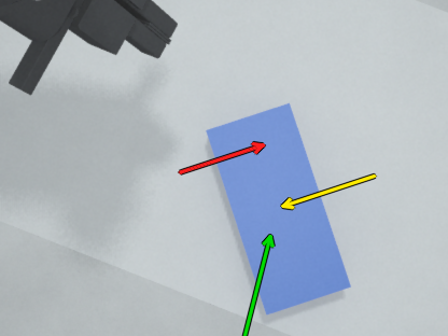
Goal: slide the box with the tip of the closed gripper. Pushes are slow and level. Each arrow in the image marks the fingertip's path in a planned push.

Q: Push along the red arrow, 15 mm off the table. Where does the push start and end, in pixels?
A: From (180, 172) to (262, 145)

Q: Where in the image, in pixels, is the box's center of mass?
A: (276, 208)

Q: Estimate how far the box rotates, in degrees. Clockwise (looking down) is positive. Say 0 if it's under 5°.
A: 28
